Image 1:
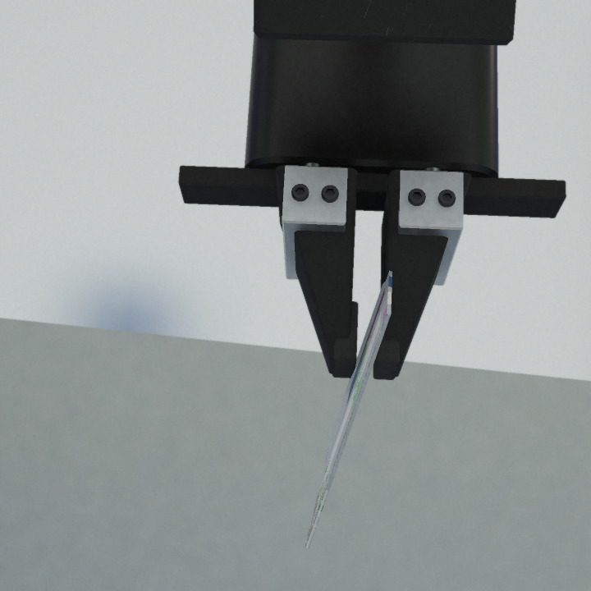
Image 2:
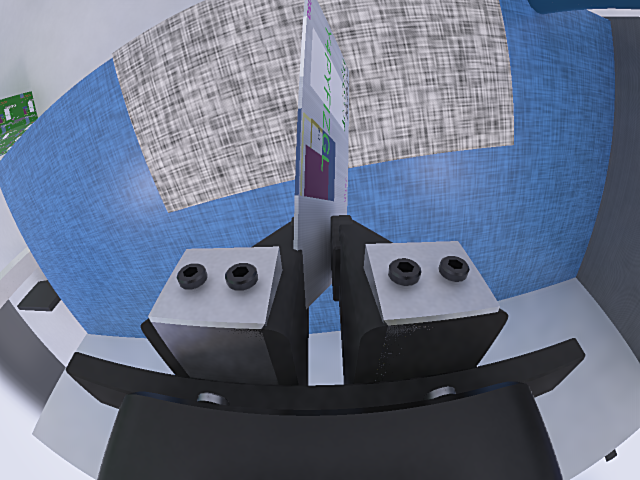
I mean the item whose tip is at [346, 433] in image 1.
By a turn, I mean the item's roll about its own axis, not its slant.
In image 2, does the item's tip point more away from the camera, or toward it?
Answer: Away
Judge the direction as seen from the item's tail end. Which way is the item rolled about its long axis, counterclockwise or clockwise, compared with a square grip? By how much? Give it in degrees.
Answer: Counterclockwise, 16 degrees
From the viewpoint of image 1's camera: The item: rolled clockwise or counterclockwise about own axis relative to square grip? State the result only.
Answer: Clockwise
